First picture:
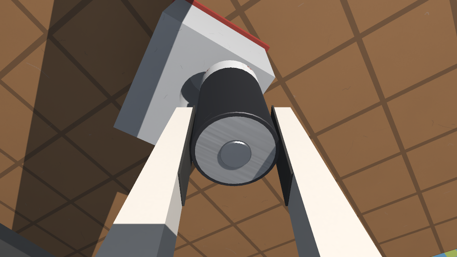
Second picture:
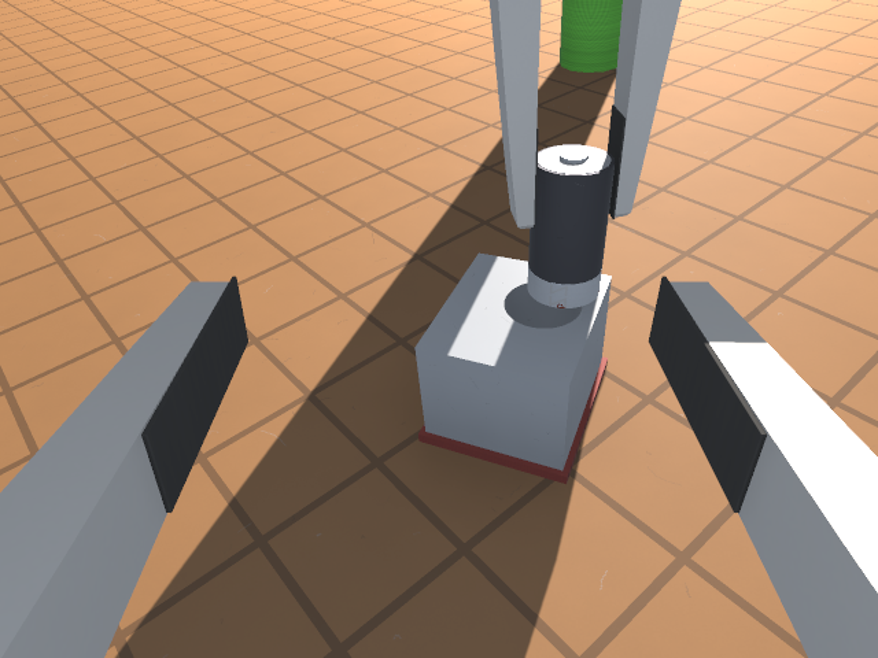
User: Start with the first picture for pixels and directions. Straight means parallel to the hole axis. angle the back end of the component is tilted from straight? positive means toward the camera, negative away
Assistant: +3°

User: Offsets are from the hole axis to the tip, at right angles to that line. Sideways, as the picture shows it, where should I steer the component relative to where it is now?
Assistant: Further left

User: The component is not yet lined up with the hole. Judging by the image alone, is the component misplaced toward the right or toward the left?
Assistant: Toward the right

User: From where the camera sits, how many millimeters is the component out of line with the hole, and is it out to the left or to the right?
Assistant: 8.5 mm, to the right

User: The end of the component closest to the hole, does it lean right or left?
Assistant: It leans left.

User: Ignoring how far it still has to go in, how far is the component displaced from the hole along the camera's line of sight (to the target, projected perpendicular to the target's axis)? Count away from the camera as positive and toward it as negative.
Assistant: -6.7 mm

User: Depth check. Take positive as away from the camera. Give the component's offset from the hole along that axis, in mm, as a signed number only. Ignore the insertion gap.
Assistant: -6.7
